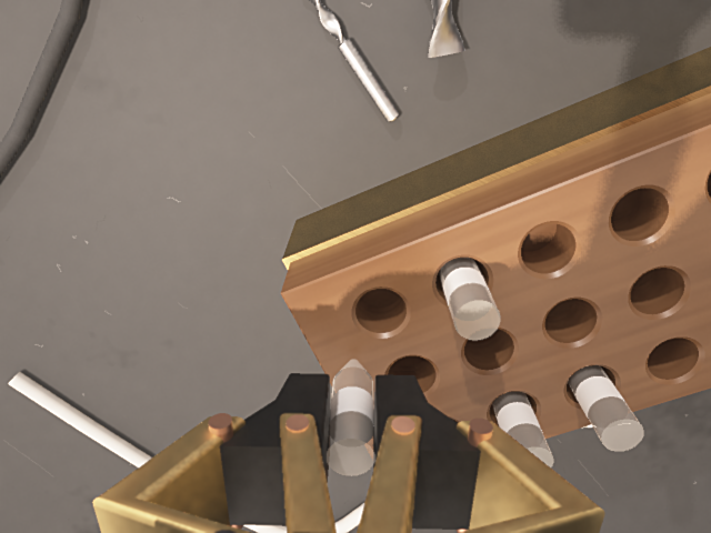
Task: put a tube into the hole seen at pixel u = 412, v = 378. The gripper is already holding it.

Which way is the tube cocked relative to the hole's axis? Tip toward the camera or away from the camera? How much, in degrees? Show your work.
If it were straight, the tube would be seen about 35° from end-on
It's seen about 34° from end-on
Its tail end leans 35 - 34 = 1° toward the camera, so its tip points away from the camera
=> 1° away
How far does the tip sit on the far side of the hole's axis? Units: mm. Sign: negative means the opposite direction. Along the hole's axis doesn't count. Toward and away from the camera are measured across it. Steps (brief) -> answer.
Tip at [353, 362], hole at [412, 378]
Gap along the axis ≈ 2.9 mm
Pushed straight in, it lands at [354, 357]
Its miss has a component of 24.0 px toward the camera
Scale that way ≈ 2.91 px/mm
Offset = 24.0 / 2.91 = 8.2 mm
=> -8.2
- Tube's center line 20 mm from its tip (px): [352, 410]
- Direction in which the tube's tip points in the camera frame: [0.02, -0.41, 0.91]
